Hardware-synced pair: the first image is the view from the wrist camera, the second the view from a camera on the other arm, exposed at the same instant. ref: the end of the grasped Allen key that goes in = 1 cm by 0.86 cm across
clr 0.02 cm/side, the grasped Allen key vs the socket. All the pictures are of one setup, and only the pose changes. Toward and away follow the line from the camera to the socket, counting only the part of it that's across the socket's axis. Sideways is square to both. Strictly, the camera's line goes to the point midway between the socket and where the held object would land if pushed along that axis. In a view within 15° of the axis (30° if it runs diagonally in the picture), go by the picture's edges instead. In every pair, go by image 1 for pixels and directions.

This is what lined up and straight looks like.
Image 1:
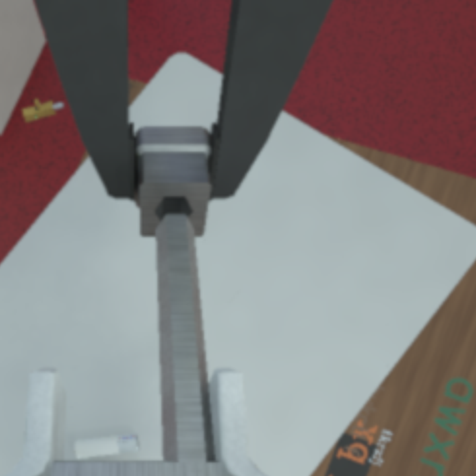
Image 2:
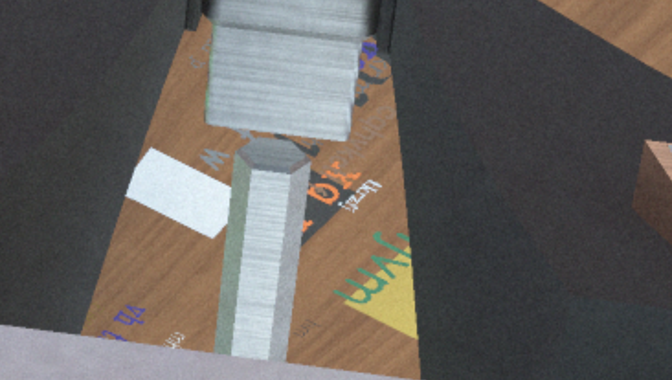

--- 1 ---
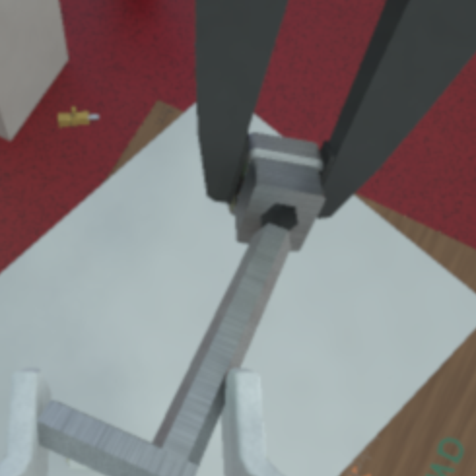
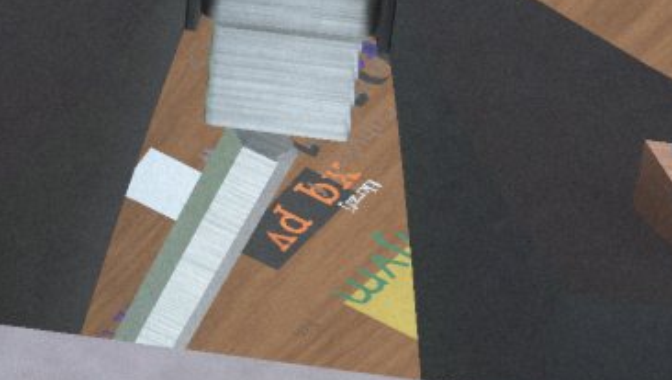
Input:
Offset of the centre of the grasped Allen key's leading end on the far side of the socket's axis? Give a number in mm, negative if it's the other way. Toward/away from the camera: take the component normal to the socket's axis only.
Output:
1
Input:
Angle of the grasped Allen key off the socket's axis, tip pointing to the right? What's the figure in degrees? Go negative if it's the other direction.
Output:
20.0

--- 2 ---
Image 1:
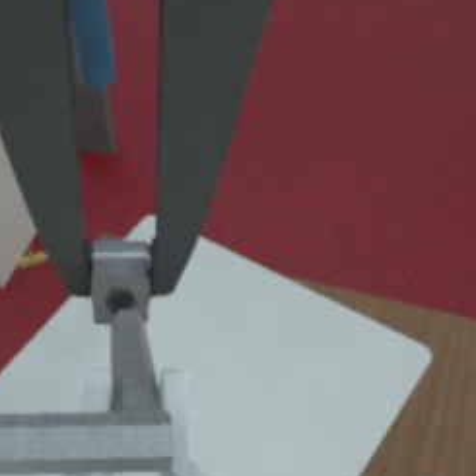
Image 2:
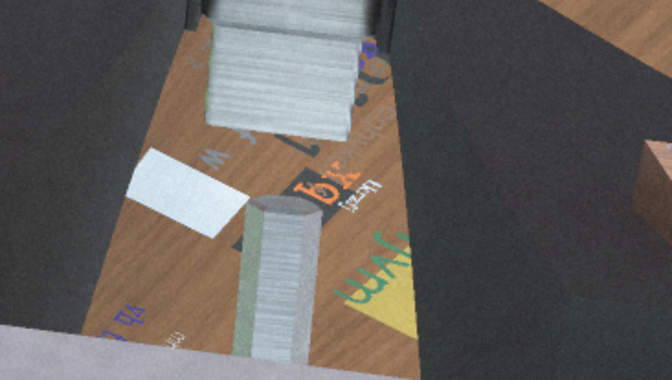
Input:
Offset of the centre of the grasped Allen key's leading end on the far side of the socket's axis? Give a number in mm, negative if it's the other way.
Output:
0
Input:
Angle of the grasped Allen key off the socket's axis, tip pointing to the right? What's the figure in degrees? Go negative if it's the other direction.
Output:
-1.1
